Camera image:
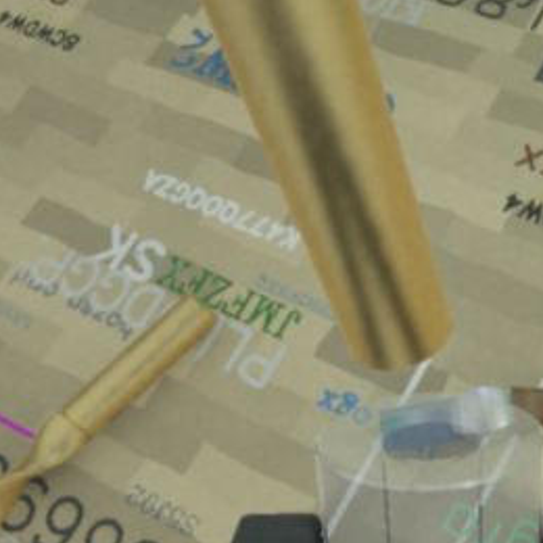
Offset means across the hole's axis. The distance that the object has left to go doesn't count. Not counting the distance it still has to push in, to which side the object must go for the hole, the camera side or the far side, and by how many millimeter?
To the far side, 3 mm.

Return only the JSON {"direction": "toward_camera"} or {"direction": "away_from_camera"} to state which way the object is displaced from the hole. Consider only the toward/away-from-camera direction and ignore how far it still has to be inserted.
{"direction": "toward_camera"}

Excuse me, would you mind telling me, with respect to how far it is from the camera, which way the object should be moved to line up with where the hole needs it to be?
Farther from the camera

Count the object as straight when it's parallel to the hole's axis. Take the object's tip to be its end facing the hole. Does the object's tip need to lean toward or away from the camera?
It needs to lean toward the camera.

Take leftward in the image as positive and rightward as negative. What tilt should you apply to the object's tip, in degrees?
13°

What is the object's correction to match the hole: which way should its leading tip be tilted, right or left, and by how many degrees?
Left, 13 degrees

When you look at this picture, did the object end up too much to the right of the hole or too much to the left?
left

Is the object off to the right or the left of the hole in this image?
The left
